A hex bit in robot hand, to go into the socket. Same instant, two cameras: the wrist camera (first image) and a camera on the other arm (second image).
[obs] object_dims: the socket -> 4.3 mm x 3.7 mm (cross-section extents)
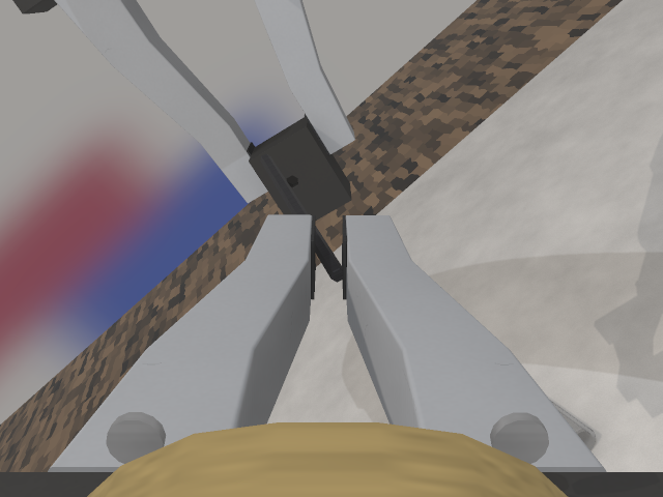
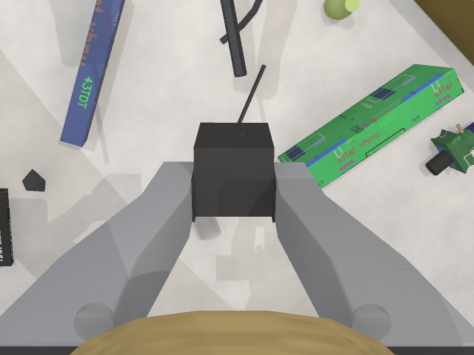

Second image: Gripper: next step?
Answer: Tilt the hex bit's back end 11.2 deg right and 13.7 deg to the near side, pivoting on its tip. Twist it 10.2 deg counterclockwise, as seen from its back end. Shift the hex bit 0.6 mm right and 14.4 mm to the far side. Then push it straight in.
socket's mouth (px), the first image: [292, 181]
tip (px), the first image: [265, 158]
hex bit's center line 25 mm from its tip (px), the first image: [284, 189]
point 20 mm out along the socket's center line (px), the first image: [289, 199]
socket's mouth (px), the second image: [242, 135]
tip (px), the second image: [241, 76]
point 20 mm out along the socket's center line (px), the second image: [243, 68]
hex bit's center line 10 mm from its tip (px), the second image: [233, 37]
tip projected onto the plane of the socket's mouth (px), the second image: [240, 149]
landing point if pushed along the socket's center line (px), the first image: [270, 144]
